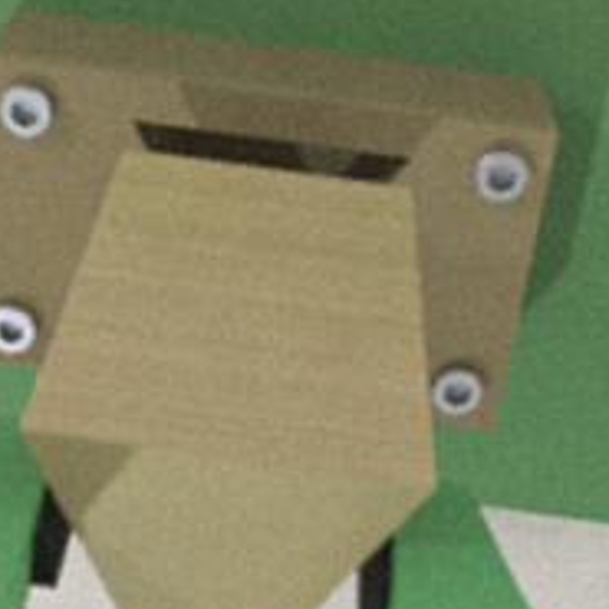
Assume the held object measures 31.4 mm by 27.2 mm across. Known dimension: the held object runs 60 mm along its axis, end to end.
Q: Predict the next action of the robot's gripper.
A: It's lined up and straight, so slide it straight in.
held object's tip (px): (256, 244)
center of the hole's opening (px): (261, 213)
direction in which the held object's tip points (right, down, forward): [0.08, -0.42, 0.90]

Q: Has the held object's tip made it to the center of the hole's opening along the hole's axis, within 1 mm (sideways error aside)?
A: no
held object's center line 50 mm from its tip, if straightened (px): (221, 486)
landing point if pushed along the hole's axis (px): (261, 213)
